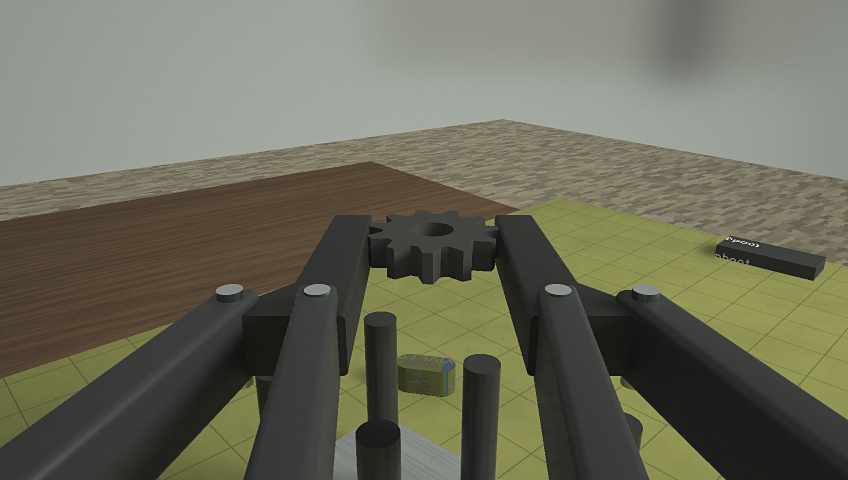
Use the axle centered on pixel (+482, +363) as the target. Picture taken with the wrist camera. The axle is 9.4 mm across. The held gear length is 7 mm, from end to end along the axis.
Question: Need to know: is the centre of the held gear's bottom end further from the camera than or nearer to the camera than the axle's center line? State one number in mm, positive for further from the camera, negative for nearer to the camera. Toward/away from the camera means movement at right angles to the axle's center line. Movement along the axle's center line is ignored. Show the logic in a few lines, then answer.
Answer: Leading end at (432, 257), axle at (482, 363)
Gap along the axis ≈ 25.9 mm
Pushed straight on, it lands at (432, 350)
Its miss has a component of 11.6 px further from the camera
Scale that way ≈ 2.06 px/mm
Offset = 11.6 / 2.06 = 5.6 mm
Answer: 5.6
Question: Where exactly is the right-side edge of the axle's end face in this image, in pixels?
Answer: (501, 364)
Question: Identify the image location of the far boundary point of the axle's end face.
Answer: (481, 353)
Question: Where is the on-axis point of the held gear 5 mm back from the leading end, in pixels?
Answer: (433, 238)
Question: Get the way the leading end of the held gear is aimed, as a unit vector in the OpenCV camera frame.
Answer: [0.00, 0.94, 0.35]
